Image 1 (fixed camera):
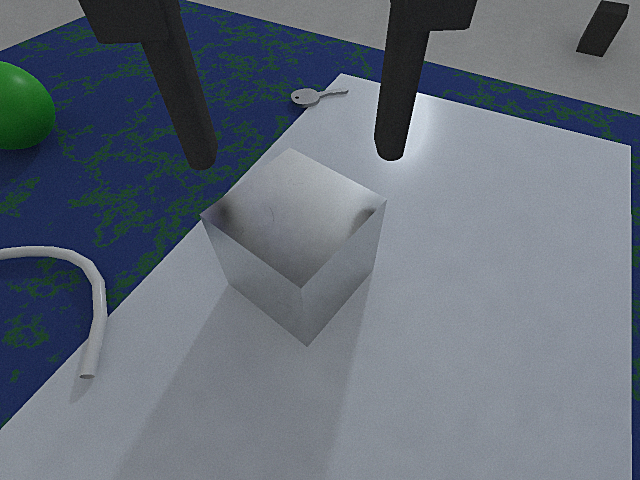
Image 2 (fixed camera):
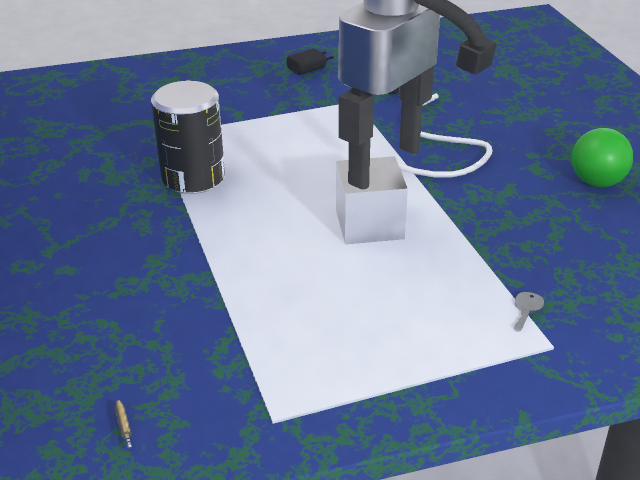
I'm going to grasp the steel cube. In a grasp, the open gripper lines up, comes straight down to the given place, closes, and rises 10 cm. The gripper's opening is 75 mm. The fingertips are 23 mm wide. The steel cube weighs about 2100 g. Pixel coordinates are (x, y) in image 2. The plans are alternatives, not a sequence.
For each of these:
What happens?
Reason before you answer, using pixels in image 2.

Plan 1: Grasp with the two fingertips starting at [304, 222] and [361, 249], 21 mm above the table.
Way in: clear.
Between the pads: nothing. They close 7 mm to the side of it.
Answer: The fingers miss it, and close on air.

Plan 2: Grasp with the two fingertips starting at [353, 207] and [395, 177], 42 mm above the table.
Way in: a finger hits the steel cube at [357, 193].
Answer: A finger hits the steel cube on the way in.
